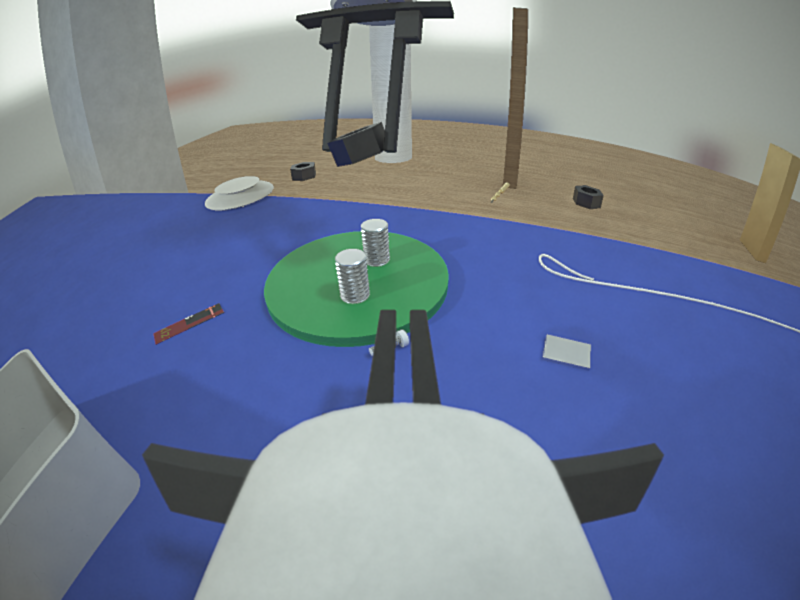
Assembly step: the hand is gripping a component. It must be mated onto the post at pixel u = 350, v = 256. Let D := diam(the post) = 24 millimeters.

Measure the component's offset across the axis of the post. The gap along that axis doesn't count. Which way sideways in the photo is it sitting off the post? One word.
right

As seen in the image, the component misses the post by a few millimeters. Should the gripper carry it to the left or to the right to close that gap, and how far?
To the left, 16.9 mm

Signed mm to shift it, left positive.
16.9 mm

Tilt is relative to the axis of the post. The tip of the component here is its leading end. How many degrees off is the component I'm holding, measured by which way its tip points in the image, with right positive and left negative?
17°

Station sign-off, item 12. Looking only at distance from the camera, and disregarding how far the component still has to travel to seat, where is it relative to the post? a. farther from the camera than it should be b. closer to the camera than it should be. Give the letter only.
a

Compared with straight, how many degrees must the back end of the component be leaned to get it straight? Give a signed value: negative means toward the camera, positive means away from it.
-8°

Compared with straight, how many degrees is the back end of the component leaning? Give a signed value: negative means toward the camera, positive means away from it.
+8°

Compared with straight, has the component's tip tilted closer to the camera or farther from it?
Closer to the camera.
